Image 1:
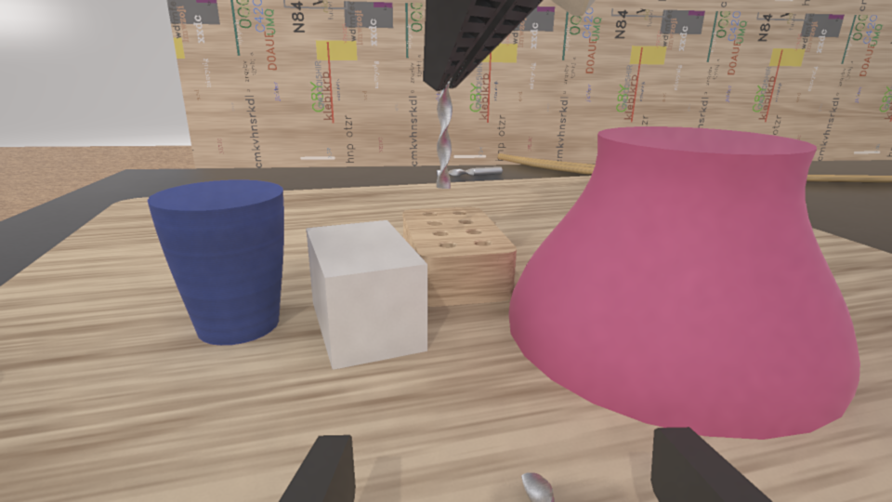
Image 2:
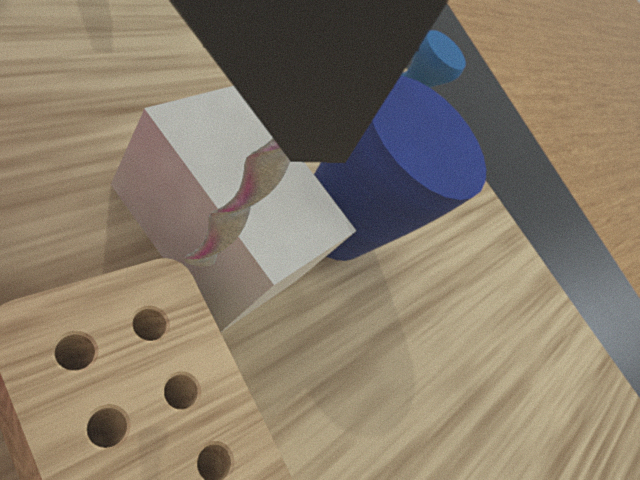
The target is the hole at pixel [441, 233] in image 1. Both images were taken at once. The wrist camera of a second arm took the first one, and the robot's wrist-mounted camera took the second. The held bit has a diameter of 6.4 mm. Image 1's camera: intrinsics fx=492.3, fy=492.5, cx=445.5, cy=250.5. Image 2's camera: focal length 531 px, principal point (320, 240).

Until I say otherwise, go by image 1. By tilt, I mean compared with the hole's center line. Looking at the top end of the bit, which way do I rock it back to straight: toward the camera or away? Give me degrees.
Away from the camera, 3°
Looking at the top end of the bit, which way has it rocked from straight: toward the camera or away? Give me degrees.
Toward the camera, 3°
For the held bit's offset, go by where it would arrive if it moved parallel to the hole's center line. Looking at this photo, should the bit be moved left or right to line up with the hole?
It should be moved left.
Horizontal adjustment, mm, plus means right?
-0.9 mm
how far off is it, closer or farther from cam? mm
closer, 18.9 mm
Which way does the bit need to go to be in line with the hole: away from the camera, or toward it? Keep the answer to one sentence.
It needs to go away from the camera.
